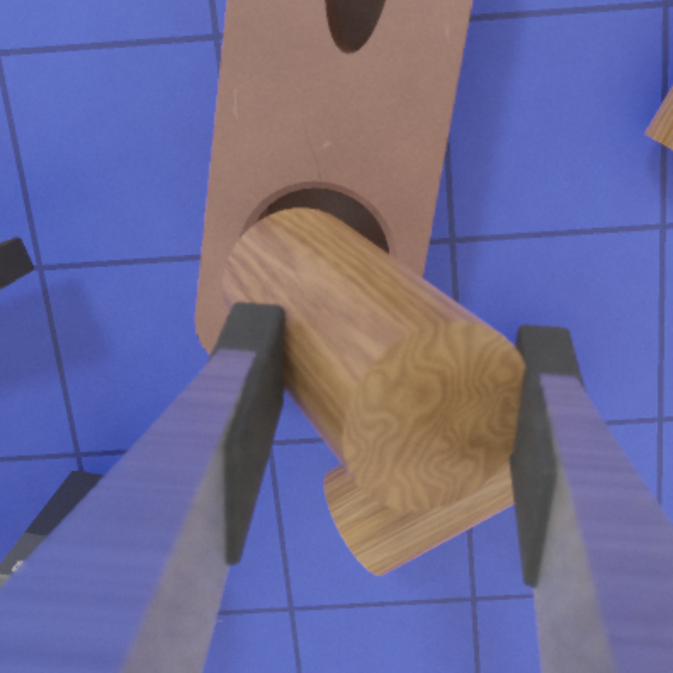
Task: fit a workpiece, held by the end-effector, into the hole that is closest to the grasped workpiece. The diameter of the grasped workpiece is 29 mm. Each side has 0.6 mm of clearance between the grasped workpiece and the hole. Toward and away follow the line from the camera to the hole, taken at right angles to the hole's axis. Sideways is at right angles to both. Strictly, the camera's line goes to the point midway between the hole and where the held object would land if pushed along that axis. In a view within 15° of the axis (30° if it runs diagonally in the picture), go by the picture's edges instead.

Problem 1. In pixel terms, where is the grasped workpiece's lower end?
(296, 281)
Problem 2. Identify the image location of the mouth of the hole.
(317, 261)
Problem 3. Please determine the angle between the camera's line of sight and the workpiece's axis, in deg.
26°
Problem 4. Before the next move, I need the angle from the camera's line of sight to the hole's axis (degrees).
16°
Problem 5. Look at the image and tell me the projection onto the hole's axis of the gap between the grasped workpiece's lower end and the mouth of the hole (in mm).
15.9 mm
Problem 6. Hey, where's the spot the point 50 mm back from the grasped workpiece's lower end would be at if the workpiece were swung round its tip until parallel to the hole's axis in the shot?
(251, 374)
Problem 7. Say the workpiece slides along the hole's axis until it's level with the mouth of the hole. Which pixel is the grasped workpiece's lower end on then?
(306, 261)
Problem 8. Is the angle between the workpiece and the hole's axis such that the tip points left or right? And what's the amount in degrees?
left, 25°
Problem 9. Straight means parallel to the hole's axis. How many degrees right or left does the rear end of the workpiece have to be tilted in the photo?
25° left.
